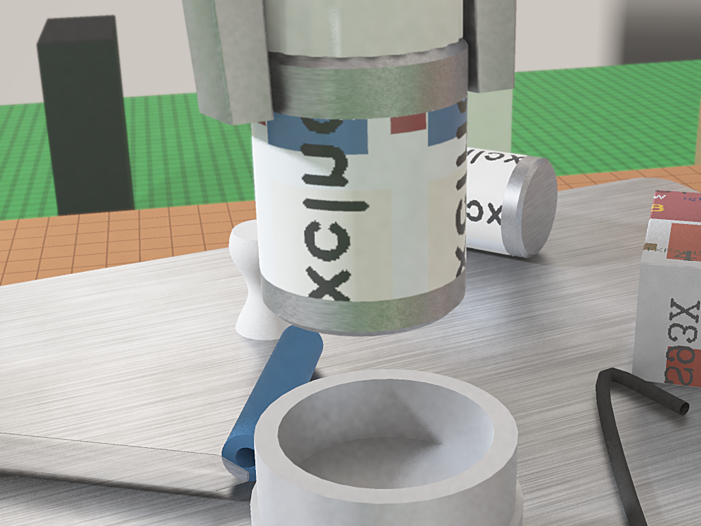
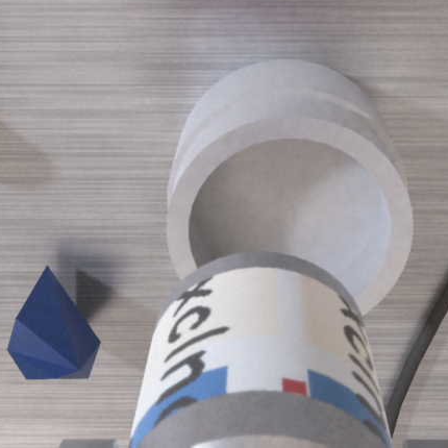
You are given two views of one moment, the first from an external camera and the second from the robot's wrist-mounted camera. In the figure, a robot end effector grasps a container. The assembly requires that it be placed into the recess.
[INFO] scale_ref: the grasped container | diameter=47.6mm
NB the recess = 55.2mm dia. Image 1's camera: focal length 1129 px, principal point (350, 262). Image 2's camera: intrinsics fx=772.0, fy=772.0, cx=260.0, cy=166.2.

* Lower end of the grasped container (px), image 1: (363, 297)
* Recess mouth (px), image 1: (385, 429)
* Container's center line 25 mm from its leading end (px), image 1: (361, 195)
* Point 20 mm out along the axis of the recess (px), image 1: (384, 358)
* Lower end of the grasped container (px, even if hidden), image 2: (260, 340)
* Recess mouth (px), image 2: (289, 233)
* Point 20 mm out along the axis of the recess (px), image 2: (292, 270)
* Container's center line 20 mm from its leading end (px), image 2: (260, 397)
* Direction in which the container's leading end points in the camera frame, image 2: [0.00, -0.36, 0.93]
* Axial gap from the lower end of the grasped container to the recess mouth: 40.7 mm
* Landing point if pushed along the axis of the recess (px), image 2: (260, 254)
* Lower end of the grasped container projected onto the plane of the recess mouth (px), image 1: (367, 448)
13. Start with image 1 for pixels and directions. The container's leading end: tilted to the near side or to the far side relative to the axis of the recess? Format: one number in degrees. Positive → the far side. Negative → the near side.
-0.5
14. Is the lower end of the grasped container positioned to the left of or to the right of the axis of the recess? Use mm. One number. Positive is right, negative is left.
-4.7
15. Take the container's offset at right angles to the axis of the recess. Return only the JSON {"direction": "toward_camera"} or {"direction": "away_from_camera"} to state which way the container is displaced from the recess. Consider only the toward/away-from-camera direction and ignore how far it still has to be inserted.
{"direction": "toward_camera"}
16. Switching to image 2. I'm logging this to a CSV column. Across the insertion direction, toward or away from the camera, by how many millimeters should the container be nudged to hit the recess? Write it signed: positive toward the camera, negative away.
6.1
